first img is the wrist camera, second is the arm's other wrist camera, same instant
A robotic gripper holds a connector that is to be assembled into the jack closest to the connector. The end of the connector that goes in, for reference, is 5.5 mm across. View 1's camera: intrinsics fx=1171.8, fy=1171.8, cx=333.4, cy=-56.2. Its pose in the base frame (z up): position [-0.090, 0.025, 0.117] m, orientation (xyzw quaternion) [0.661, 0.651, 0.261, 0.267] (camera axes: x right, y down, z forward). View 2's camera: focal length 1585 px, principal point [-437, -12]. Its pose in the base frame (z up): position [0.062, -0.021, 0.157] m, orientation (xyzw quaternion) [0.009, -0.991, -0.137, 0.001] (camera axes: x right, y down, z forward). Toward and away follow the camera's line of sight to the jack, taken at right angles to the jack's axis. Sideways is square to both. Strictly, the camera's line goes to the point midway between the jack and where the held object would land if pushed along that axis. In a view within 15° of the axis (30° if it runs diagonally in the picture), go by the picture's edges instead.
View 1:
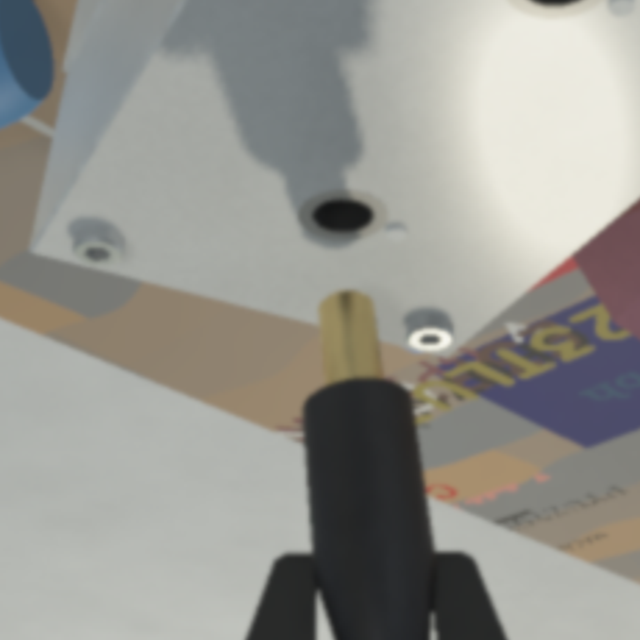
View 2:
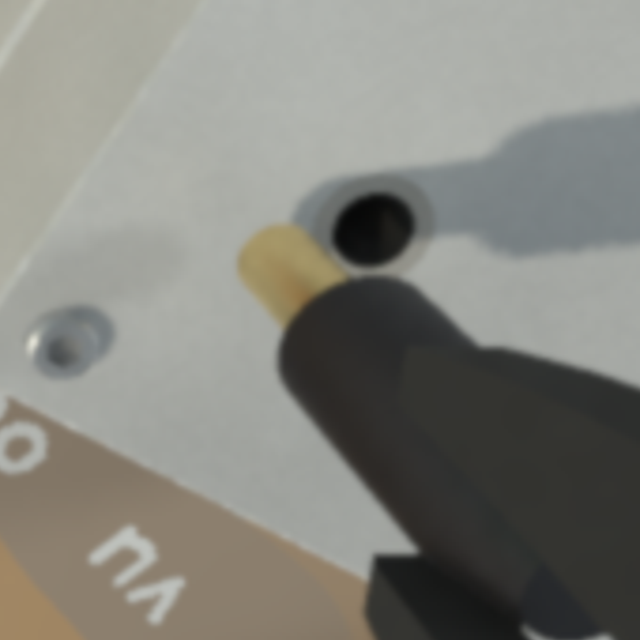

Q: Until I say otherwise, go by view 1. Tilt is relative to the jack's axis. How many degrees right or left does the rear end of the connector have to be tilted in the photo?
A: 5° left.

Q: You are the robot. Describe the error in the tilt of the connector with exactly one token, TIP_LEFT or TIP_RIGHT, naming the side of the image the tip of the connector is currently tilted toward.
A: TIP_LEFT

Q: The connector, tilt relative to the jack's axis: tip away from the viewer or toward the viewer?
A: Away

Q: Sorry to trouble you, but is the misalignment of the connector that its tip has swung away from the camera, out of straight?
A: Yes

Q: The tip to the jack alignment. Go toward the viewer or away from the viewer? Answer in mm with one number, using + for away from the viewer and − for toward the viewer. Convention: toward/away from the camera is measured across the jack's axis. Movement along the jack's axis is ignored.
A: -9

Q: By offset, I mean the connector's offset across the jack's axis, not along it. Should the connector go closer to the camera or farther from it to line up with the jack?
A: Closer
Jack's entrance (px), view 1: [343, 215]
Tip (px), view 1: [345, 300]
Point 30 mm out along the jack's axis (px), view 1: [344, 557]
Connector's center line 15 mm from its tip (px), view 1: [362, 450]
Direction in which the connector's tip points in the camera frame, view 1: [-0.09, -0.64, 0.77]
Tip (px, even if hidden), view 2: [270, 253]
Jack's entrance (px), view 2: [373, 230]
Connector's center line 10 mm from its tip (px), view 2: [348, 336]
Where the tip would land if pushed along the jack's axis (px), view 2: [247, 229]
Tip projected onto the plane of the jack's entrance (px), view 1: [345, 265]
